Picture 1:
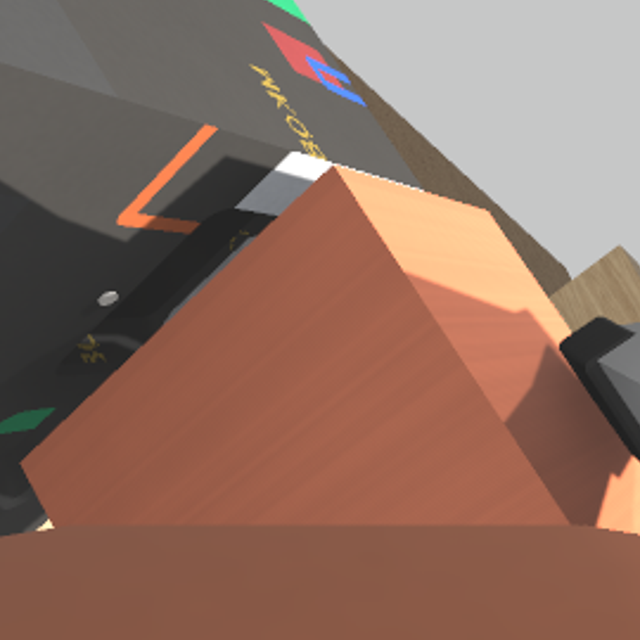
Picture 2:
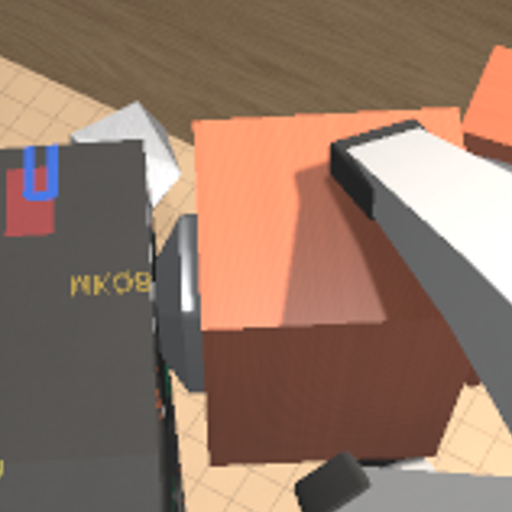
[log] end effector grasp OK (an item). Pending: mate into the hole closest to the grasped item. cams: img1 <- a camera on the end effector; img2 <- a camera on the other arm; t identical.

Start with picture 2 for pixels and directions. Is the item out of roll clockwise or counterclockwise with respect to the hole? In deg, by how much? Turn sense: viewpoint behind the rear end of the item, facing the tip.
0.8° counterclockwise

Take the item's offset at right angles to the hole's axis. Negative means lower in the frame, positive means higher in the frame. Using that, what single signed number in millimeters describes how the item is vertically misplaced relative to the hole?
+5.3 mm

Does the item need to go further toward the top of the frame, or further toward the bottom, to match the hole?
Further toward the bottom

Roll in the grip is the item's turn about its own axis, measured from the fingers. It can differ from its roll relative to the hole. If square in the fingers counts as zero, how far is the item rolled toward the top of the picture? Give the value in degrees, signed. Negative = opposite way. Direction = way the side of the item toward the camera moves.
-17.7

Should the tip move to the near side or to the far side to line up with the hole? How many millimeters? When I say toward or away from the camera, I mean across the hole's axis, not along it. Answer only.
2.0 mm to the far side

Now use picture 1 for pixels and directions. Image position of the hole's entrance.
(194, 298)

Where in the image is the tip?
(236, 278)

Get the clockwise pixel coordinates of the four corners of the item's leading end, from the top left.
(168, 314), (250, 236), (302, 243), (225, 314)

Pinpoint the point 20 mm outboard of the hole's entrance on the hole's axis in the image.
(279, 437)

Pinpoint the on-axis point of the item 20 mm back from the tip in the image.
(320, 415)

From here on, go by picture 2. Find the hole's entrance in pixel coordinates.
(159, 339)

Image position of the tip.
(158, 309)

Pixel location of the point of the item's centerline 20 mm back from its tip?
(272, 303)

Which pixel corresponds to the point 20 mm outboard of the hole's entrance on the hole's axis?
(271, 332)

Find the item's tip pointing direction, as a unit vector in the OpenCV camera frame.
[-1.00, 0.04, 0.03]

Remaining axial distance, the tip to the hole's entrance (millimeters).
0.3 mm

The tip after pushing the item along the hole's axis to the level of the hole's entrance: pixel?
(157, 309)

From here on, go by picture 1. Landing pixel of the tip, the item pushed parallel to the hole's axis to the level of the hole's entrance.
(235, 276)

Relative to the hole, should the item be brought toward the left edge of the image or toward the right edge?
It should be brought toward the left edge.

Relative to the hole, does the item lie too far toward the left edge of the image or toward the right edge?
It lies too far toward the right edge.
